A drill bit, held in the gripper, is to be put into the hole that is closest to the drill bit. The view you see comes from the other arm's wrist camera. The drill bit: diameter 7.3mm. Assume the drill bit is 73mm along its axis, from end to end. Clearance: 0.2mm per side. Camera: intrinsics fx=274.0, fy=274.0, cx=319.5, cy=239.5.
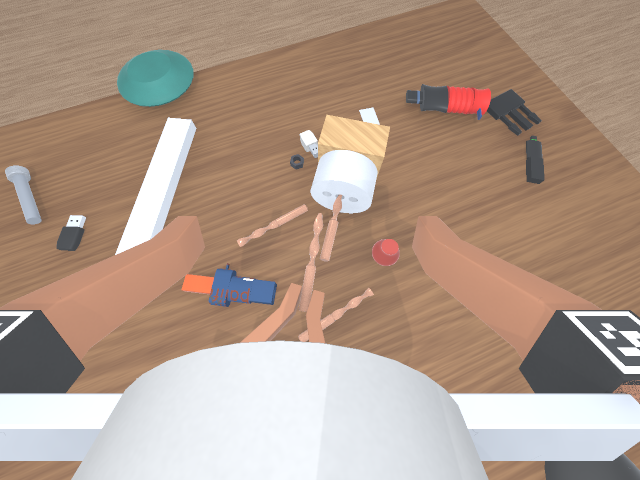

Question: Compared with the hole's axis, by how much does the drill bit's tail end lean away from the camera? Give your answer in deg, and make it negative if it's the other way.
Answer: 4
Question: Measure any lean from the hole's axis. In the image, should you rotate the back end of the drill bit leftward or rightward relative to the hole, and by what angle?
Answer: Leftward, 5°
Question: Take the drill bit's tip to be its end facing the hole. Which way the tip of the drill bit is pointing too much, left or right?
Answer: It points too much to the left.
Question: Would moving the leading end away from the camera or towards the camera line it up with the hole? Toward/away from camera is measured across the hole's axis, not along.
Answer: away
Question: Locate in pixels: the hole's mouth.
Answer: [326, 194]
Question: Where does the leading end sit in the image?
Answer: [320, 214]
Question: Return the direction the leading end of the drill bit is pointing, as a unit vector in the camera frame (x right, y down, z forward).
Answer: [0.16, -0.95, 0.27]
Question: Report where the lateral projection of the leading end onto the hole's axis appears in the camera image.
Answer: [320, 217]
